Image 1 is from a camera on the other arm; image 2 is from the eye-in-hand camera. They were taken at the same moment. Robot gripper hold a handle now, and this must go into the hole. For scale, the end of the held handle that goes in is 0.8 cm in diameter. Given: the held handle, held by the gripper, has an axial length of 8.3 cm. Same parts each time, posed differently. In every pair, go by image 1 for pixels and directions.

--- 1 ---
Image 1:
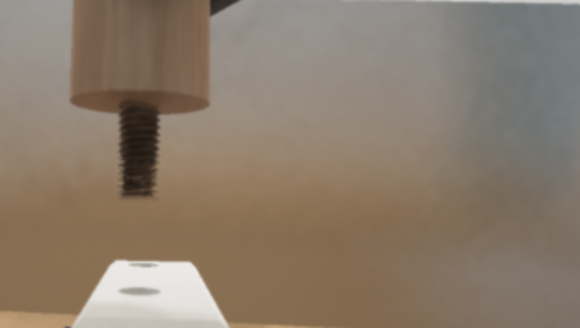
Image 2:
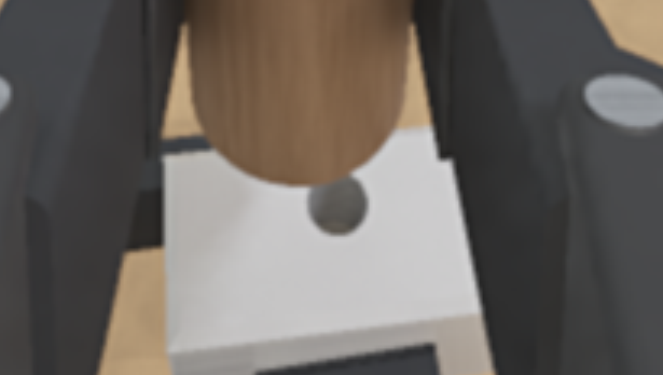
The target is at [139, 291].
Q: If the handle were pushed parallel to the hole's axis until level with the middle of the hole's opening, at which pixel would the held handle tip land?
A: [135, 296]

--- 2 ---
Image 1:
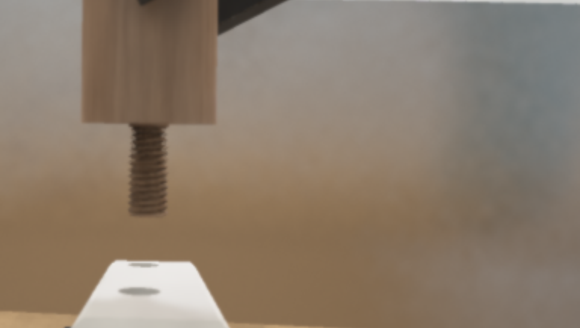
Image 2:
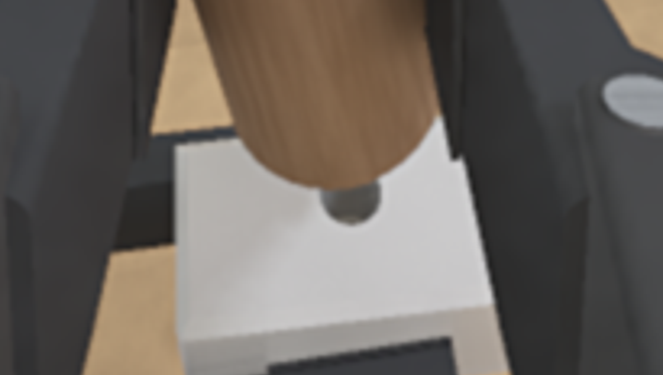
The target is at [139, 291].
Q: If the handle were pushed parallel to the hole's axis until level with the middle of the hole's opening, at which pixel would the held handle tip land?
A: [146, 291]

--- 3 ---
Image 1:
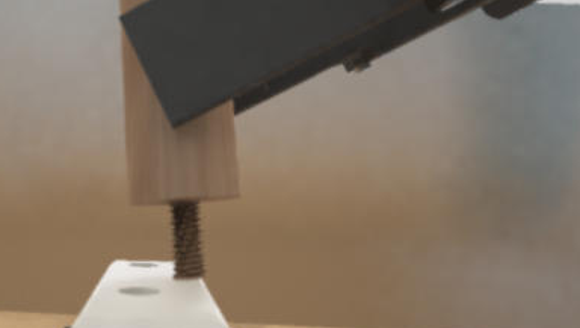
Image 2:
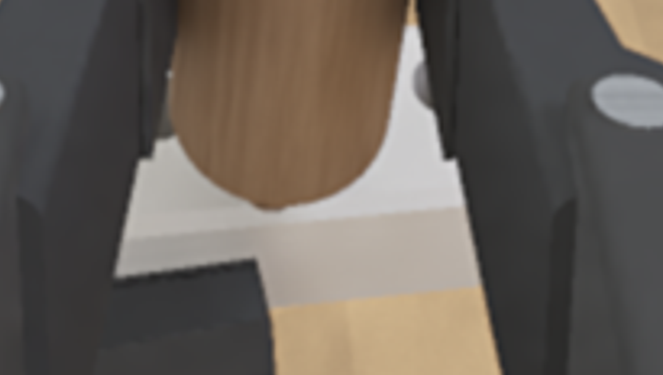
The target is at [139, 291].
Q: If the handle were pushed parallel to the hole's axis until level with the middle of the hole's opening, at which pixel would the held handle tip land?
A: [189, 280]

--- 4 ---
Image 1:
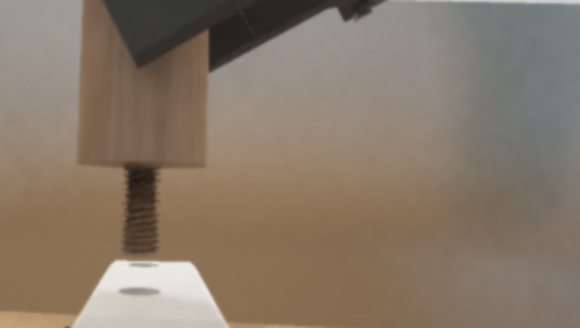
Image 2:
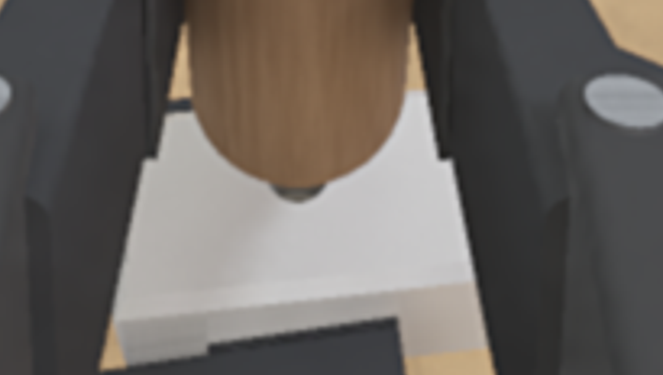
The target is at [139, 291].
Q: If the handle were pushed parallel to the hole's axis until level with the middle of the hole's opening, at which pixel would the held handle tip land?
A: [139, 291]

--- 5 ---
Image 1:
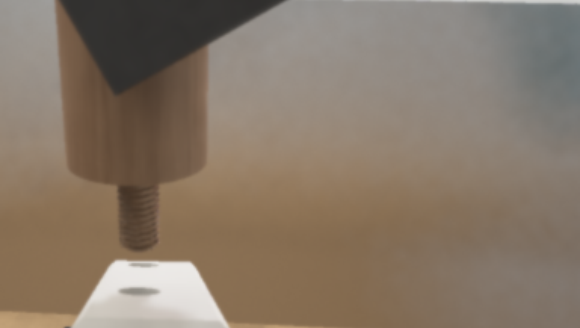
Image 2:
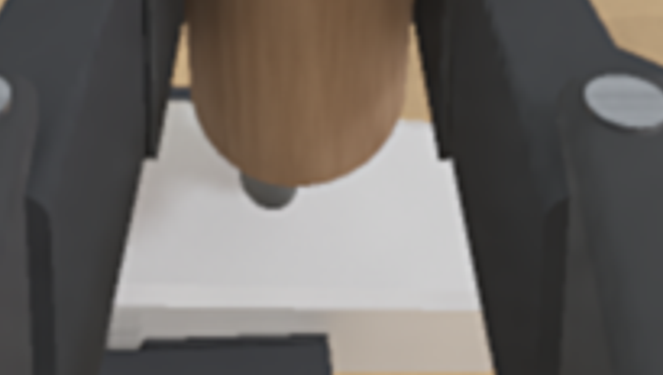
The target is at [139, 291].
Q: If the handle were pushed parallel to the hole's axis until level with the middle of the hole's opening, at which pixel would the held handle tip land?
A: [138, 291]
